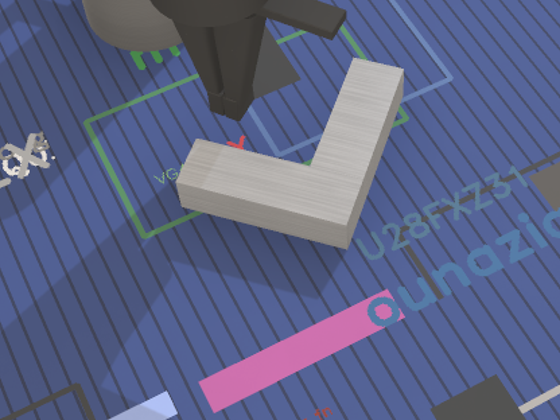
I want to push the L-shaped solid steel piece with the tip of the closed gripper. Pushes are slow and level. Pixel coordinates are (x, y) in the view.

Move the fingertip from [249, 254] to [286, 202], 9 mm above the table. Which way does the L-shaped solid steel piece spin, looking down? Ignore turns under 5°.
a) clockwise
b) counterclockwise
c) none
c
